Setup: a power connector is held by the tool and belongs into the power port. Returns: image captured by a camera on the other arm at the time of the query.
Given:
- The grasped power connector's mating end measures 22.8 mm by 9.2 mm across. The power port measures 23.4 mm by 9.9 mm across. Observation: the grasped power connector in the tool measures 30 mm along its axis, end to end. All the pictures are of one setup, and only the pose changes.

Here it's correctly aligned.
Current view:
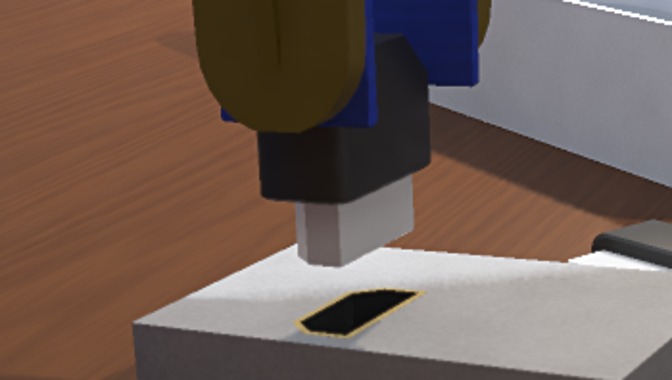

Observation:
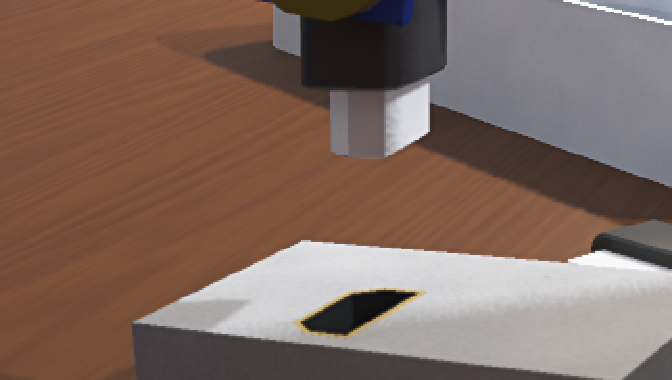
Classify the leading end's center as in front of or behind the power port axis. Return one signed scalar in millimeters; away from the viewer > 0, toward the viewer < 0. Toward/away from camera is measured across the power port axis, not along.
4
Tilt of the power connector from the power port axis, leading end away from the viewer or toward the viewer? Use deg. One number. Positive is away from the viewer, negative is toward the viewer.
-2.2
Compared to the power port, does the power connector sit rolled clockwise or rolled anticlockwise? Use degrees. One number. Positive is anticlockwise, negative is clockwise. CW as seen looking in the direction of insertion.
10.9
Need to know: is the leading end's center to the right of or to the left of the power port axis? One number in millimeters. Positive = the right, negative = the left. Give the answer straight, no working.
5
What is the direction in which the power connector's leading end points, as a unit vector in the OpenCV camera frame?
[0.04, 0.96, 0.28]

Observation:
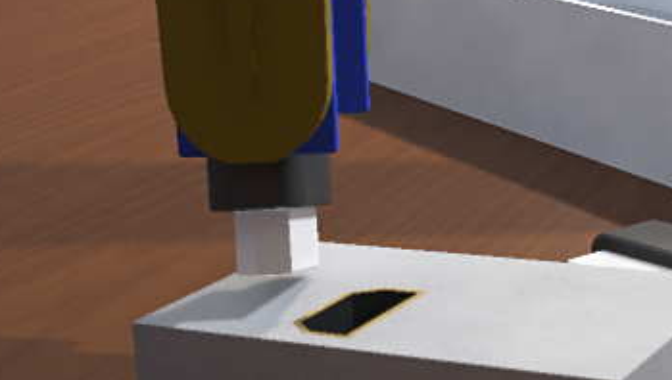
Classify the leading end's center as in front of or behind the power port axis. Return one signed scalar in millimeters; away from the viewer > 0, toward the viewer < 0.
12
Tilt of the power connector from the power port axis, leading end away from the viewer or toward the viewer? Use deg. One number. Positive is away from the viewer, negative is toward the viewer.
-13.1
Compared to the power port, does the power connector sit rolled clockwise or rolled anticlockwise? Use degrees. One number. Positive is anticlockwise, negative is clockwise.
20.4
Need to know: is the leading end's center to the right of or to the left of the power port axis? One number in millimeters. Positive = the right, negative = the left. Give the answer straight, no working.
-11
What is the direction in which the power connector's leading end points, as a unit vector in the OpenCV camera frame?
[0.06, 0.99, 0.10]

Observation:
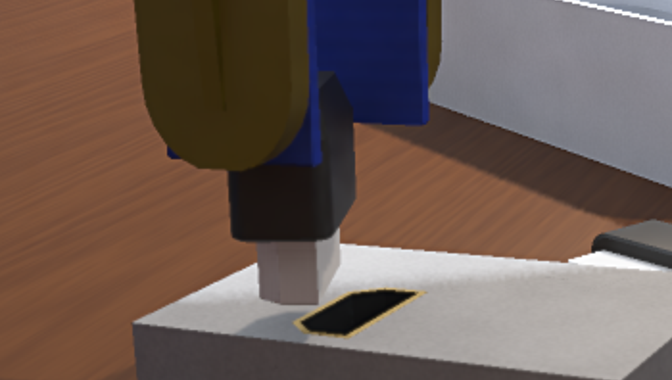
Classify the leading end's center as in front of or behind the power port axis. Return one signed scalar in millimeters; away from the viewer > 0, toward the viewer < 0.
-3
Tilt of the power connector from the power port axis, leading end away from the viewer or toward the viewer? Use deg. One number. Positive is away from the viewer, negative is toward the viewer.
-0.9
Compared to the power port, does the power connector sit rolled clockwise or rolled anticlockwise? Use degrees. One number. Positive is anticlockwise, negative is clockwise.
21.4
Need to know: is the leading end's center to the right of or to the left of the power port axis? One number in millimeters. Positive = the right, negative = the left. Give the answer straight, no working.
-8
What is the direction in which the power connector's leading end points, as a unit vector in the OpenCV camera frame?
[0.06, 0.95, 0.30]

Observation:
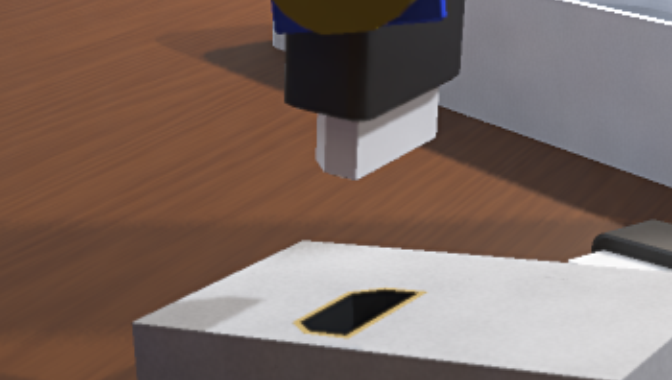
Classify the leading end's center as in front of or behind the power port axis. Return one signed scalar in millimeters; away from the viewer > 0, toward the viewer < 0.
6
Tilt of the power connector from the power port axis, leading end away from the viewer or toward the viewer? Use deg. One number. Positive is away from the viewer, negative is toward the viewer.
9.0
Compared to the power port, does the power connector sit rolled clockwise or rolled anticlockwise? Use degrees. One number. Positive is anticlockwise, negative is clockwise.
-3.8
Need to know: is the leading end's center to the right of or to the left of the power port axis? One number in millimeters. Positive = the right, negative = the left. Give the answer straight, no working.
4
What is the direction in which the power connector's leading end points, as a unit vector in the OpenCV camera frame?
[-0.01, 0.88, 0.47]

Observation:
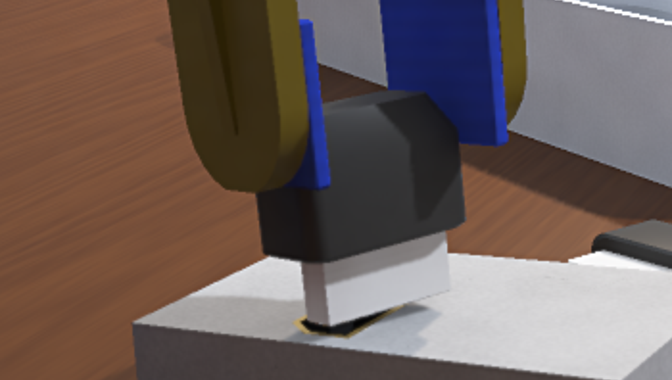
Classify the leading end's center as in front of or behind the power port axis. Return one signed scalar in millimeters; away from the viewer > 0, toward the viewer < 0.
-4
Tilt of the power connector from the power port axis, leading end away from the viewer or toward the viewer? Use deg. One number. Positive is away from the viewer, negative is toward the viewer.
-2.5
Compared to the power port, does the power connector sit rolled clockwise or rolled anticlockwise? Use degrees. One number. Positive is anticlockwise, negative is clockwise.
-23.3
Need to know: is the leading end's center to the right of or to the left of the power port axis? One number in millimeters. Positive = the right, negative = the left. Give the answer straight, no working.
3
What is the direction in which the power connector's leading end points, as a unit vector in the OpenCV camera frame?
[0.12, 0.95, 0.27]

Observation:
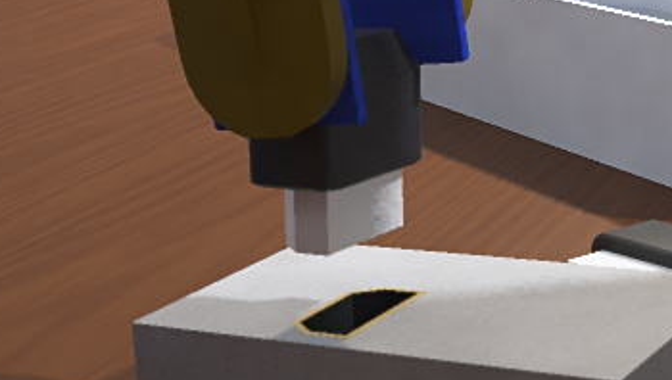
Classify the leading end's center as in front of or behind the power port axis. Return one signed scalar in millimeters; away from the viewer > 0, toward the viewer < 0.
1
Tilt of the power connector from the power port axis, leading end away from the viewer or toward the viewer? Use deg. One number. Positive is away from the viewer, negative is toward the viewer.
-2.2
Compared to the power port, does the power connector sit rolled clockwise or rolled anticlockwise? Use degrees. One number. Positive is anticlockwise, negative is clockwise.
-0.4
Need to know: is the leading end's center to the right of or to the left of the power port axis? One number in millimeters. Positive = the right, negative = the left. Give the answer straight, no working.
-2
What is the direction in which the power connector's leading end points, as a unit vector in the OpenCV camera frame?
[0.04, 0.96, 0.28]

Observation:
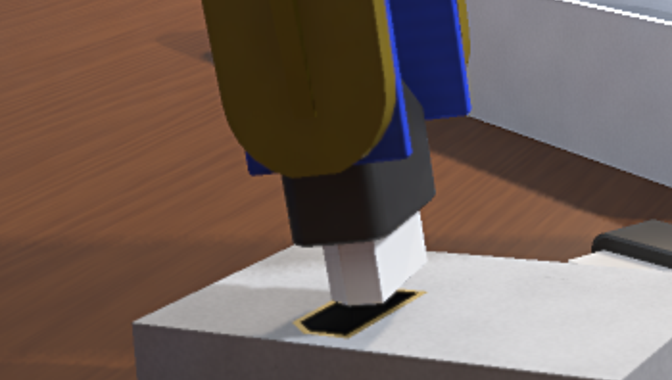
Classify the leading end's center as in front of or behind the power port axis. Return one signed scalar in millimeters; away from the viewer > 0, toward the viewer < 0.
2
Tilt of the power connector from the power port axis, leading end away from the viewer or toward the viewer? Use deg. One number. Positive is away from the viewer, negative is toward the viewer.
-2.3
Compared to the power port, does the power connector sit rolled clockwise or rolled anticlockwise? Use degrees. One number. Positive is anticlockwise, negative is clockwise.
10.5
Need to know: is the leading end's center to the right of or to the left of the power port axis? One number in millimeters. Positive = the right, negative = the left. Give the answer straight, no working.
4
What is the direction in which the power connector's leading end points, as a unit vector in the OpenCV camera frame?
[0.18, 0.95, 0.27]
